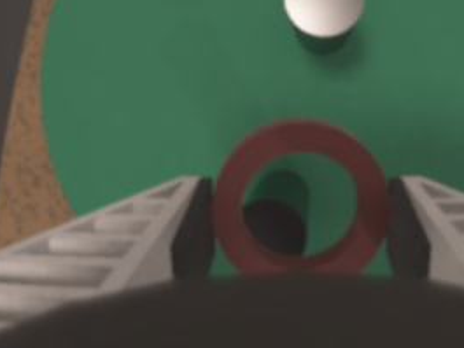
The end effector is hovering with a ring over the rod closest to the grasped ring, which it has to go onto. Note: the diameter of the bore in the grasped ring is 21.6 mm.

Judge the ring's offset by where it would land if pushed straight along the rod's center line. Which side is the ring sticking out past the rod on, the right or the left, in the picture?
right
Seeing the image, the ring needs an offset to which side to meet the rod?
The left
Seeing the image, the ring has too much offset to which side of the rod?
The right
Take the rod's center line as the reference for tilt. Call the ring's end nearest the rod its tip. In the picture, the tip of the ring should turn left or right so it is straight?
right
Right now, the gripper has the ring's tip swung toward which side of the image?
Left
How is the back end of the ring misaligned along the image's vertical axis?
Tilted down
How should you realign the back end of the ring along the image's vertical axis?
Tilt it up
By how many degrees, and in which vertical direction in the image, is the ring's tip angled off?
6° up
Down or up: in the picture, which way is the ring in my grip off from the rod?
up
